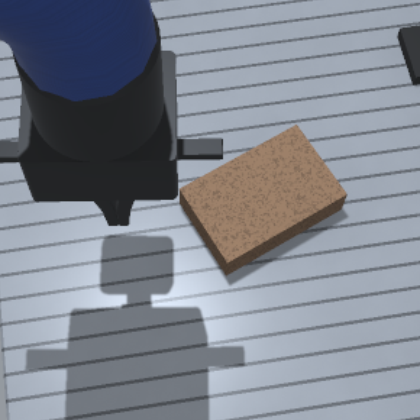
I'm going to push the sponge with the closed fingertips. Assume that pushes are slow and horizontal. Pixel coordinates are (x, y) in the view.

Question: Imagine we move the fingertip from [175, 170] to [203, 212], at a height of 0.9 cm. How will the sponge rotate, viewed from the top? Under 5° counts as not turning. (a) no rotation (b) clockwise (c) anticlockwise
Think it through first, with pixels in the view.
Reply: In the view, it goes mostly down.
The center of mass is at [261, 199].
The push's line passes left of the center of mass.
Pushing down, left of the center of mass, turns it counterclockwise.
Answer: c
